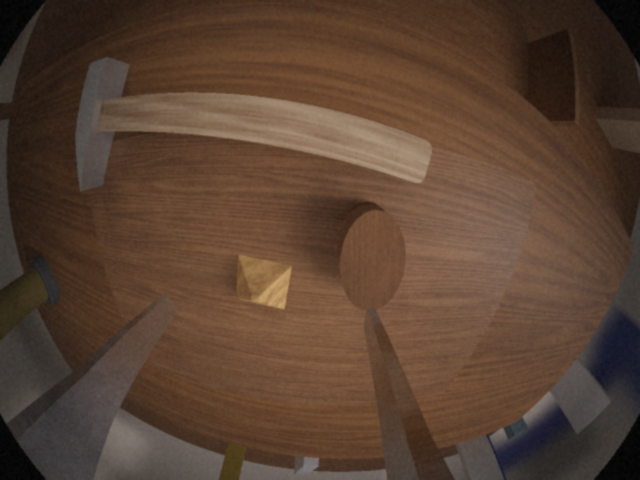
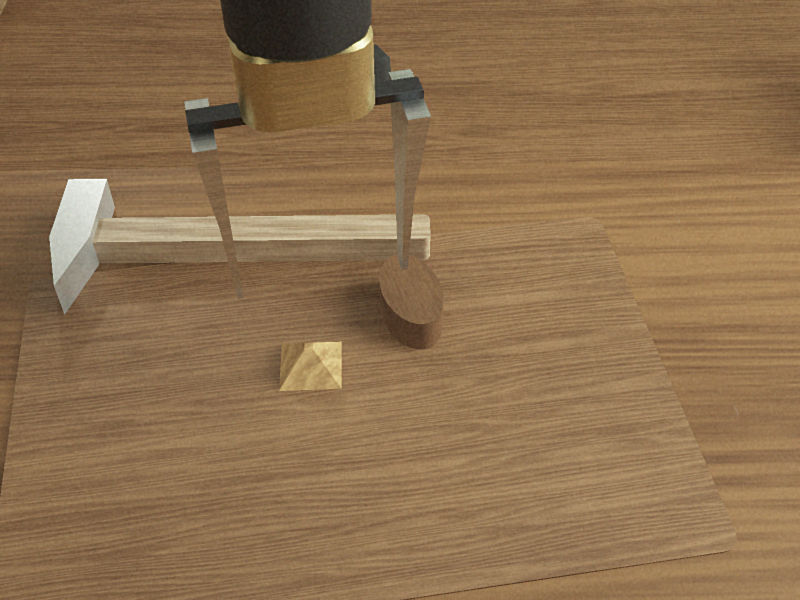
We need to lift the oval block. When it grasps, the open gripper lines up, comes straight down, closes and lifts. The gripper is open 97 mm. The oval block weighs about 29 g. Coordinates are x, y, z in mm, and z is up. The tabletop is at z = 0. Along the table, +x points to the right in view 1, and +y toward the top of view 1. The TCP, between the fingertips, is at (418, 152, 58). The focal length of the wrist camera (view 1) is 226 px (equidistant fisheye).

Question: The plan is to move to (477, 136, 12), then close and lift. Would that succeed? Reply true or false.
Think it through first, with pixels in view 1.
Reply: Open fingertips: (294, 290) and (432, 288)
Their height above the table: 12 mm
Way in: clear.
The fingers overlap it by 13 mm from their tips.
Width at the pads: 31 mm
Once gripped, the pads press on it about 25° from head-on.
Weight: about 29 g
Center of mass: (369, 257), 25 mm horizontally from the middle of where it's gripped
The pads can hold that.
Answer: true

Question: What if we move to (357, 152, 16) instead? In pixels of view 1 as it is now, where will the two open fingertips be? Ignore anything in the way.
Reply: (143, 264) and (256, 272)

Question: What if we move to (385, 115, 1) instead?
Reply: (190, 297) and (304, 306)

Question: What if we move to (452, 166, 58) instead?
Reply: (223, 286) and (438, 288)
